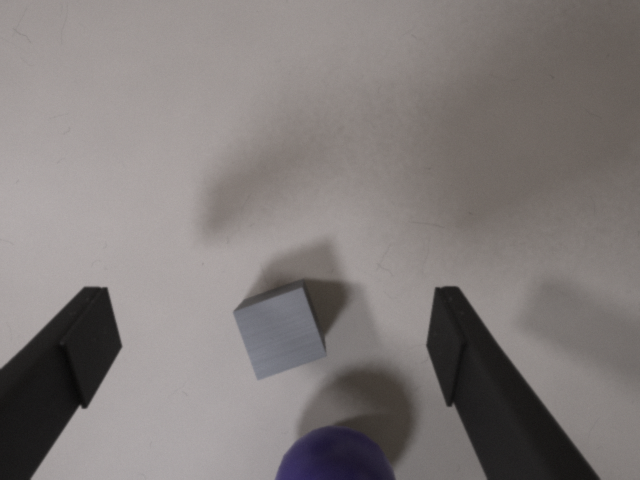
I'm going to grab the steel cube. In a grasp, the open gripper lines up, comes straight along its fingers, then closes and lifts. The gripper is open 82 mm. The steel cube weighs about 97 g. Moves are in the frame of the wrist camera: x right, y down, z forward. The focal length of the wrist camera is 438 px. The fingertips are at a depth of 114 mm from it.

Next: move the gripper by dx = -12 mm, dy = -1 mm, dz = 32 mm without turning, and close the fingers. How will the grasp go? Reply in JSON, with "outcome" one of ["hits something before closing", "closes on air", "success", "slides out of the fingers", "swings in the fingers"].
{"outcome": "success"}

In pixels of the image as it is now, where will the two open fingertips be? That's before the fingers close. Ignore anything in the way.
(124, 297) and (369, 297)
